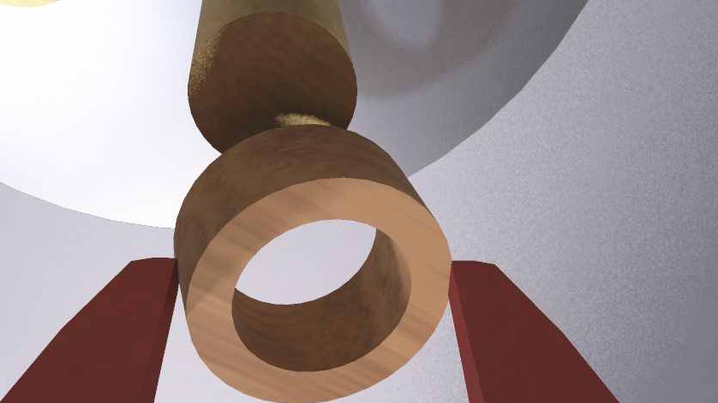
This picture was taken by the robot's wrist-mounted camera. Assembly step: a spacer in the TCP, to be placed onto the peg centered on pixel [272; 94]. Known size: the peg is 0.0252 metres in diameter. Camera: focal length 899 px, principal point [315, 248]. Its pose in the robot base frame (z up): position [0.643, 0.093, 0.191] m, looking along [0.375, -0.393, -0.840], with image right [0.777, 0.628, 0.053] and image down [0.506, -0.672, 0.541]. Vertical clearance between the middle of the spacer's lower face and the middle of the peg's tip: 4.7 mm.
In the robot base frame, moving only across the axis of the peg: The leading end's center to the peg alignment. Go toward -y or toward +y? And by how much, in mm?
+y, 15 mm
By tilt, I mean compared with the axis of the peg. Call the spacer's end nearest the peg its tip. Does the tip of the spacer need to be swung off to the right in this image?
Yes.
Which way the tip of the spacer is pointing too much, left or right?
It points too much to the left.
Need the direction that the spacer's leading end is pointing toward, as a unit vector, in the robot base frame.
[-0.14, -0.12, -0.98]
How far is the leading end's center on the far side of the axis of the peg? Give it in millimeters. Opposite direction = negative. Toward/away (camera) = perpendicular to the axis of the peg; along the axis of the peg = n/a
22
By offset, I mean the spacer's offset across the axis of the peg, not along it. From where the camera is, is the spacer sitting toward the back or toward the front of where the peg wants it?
back
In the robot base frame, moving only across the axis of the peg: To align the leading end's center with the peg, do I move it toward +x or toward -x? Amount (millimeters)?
-x, 16 mm
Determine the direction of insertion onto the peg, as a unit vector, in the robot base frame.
[0.00, 0.00, -1.00]
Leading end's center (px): [296, 236]
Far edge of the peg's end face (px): [277, 169]
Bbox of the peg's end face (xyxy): [187, 11, 357, 170]
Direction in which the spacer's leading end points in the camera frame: [-0.23, -0.52, 0.82]
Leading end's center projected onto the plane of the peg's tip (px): [295, 221]
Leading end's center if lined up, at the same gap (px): [273, 107]
